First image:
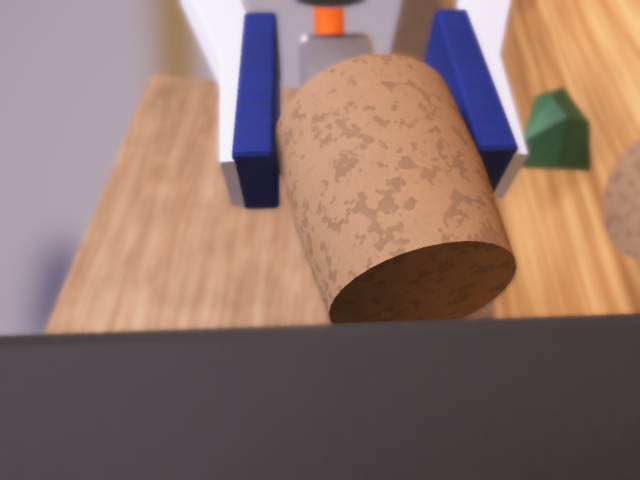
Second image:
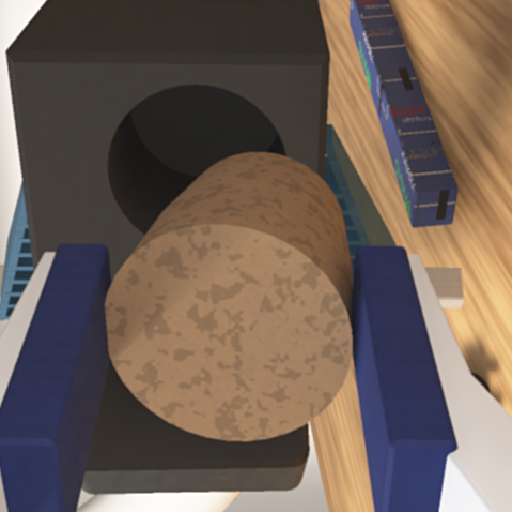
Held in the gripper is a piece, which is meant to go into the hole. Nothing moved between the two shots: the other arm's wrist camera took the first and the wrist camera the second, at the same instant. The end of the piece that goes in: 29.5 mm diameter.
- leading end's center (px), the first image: (421, 297)
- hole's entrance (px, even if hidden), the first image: (349, 425)
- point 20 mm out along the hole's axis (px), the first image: (338, 278)
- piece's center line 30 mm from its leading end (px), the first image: (366, 144)
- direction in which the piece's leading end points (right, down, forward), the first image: [0.18, 0.80, -0.57]
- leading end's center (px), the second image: (262, 230)
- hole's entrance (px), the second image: (197, 172)
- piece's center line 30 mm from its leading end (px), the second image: (228, 331)
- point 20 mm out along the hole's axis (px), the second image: (190, 226)
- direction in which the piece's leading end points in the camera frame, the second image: [0.14, -0.48, 0.86]
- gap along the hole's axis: 14.9 mm
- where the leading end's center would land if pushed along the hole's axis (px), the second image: (262, 189)
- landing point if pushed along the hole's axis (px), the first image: (443, 415)
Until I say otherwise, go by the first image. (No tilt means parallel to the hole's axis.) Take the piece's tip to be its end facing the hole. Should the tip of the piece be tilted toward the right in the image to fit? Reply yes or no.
no
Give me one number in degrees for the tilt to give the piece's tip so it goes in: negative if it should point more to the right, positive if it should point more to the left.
+8°
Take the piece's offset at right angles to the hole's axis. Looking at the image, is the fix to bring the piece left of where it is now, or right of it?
The fix is to bring it left.
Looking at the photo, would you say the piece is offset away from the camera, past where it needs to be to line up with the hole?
No
